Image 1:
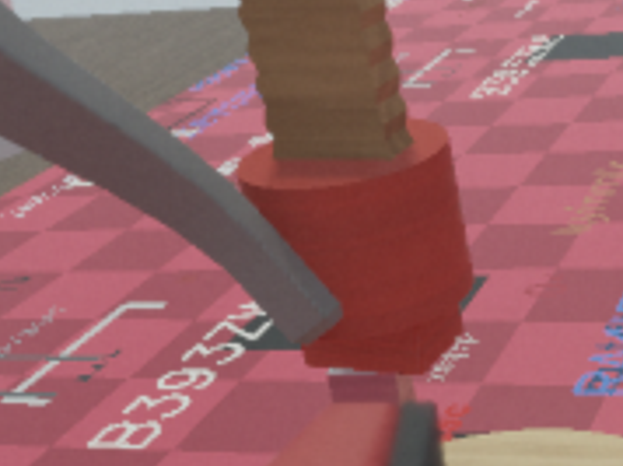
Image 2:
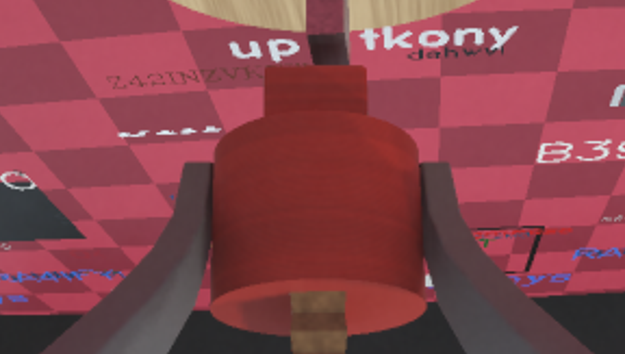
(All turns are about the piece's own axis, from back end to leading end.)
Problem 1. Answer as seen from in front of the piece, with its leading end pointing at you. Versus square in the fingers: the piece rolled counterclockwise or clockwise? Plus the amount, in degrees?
0°
